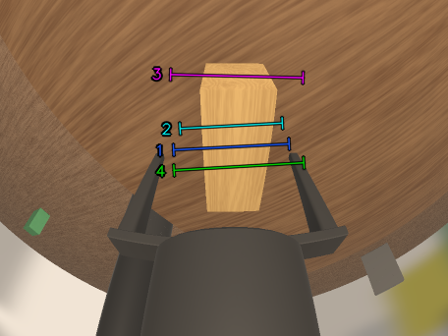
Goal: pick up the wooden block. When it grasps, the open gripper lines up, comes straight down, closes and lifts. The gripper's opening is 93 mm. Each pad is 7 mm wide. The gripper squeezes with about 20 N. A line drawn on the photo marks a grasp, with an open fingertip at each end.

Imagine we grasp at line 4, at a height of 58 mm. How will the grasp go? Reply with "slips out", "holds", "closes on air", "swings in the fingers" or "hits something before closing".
closes on air
